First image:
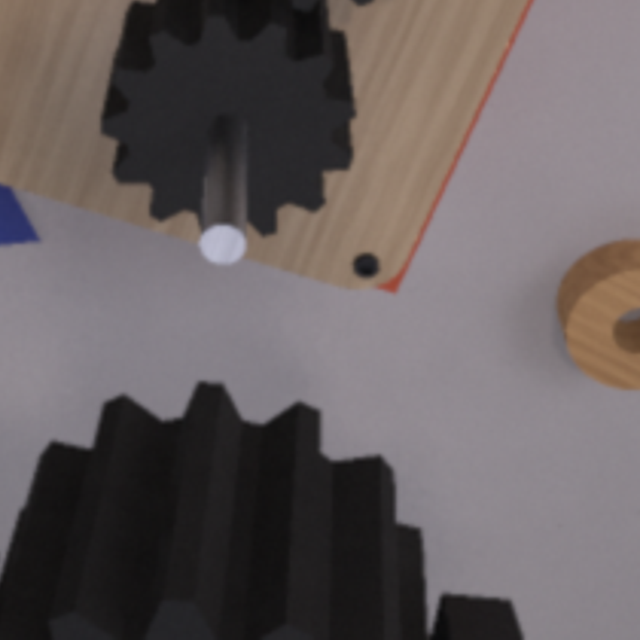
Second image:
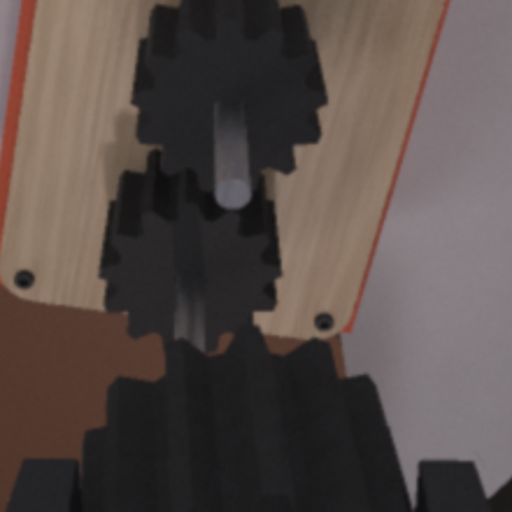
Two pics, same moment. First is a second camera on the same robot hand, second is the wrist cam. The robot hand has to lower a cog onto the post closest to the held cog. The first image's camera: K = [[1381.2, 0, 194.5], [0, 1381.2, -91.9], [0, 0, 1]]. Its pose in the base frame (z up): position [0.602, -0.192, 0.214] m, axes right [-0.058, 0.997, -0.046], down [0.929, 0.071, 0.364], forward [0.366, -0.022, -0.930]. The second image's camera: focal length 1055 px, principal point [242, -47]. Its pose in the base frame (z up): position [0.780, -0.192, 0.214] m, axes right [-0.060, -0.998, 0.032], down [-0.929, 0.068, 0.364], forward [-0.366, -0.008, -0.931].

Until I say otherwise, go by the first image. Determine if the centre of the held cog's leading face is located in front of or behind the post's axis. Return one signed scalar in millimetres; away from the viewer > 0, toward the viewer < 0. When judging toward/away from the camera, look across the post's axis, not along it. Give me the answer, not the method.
-2
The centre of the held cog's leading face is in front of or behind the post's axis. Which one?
In front
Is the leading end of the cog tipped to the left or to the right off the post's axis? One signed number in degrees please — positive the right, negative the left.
3.7
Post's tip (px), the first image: [222, 244]
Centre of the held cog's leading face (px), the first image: [218, 546]
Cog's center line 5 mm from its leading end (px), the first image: [212, 597]
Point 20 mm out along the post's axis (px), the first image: [217, 366]
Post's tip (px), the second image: [233, 194]
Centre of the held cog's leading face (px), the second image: [237, 449]
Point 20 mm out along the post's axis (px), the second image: [237, 285]
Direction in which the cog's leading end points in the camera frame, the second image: [-0.10, -0.36, 0.93]
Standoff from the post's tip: 44 mm
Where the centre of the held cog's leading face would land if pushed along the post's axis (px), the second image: [228, 206]
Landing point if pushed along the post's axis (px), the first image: [230, 229]
